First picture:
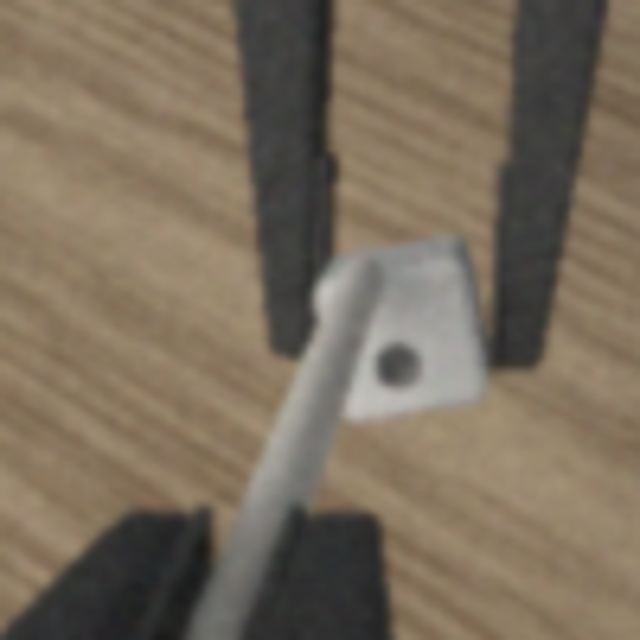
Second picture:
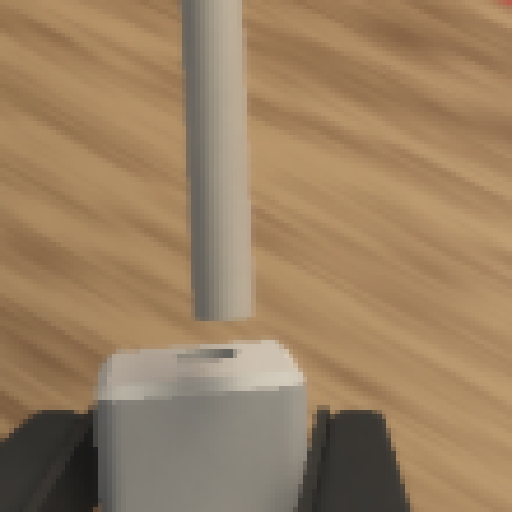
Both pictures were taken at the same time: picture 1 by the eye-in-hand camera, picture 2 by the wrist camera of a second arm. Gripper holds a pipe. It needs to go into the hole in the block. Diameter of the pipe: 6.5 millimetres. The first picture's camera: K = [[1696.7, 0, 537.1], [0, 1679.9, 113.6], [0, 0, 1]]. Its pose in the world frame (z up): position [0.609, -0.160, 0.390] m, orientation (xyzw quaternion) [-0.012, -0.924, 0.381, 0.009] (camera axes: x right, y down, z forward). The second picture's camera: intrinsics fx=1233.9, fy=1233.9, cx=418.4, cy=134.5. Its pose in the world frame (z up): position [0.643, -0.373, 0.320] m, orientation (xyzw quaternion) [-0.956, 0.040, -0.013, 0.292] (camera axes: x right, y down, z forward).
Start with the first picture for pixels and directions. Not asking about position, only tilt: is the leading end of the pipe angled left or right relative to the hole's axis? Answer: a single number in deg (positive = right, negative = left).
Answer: 0

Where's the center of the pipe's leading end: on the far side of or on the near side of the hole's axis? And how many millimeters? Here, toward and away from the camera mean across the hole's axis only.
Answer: 13.8 mm to the near side

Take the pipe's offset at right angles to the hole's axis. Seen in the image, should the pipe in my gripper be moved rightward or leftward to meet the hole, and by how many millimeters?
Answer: Rightward, 8.7 mm

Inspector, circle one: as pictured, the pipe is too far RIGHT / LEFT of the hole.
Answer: Left
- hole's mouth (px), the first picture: (398, 367)
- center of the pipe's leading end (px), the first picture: (363, 278)
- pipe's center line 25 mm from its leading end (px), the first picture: (343, 331)
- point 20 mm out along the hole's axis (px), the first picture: (386, 414)
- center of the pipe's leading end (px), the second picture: (224, 315)
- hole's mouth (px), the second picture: (206, 355)
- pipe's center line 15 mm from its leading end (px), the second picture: (218, 174)
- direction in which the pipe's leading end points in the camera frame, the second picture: [0.04, 1.00, 0.02]
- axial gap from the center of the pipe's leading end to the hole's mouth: 7.1 mm
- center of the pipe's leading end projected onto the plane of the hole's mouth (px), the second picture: (226, 382)
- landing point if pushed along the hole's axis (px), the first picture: (368, 265)
